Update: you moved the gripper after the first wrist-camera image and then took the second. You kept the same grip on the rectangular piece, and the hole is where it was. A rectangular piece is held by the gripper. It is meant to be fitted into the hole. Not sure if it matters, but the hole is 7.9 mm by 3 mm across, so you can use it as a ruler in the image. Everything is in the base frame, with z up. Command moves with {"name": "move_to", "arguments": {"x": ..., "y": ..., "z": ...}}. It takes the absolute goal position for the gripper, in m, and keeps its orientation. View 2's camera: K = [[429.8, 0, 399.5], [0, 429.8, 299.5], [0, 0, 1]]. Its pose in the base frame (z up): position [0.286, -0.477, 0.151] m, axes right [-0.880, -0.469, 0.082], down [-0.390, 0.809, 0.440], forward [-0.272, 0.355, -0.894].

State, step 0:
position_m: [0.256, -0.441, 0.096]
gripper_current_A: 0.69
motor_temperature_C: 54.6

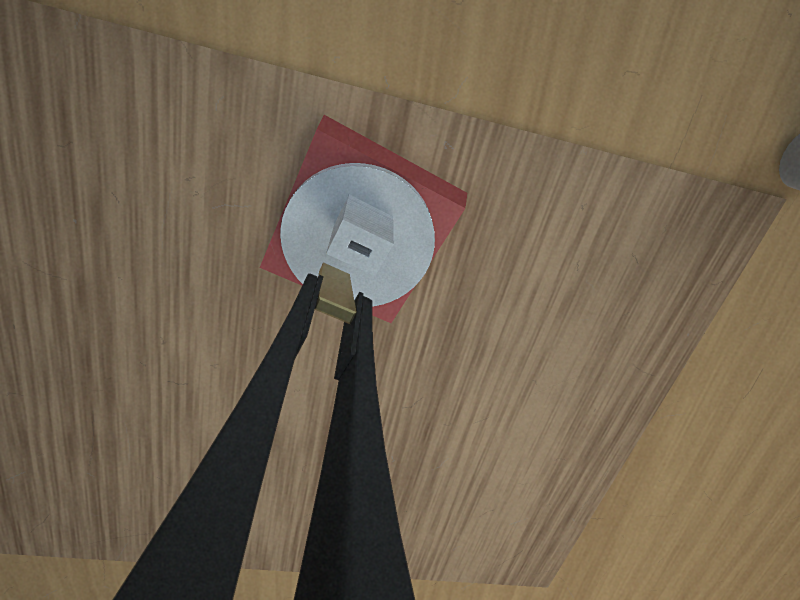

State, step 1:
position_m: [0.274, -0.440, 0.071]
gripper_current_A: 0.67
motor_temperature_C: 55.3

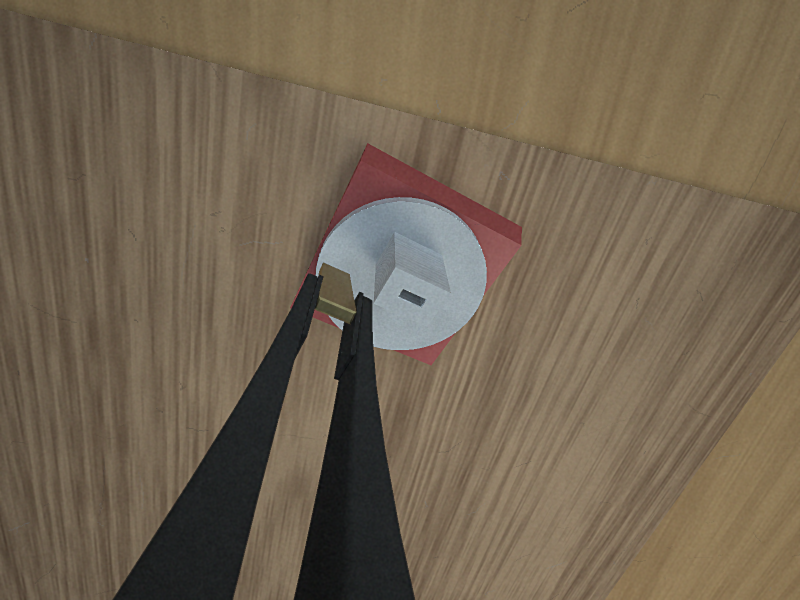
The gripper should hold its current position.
{"name": "move_to", "arguments": {"x": 0.274, "y": -0.440, "z": 0.071}}
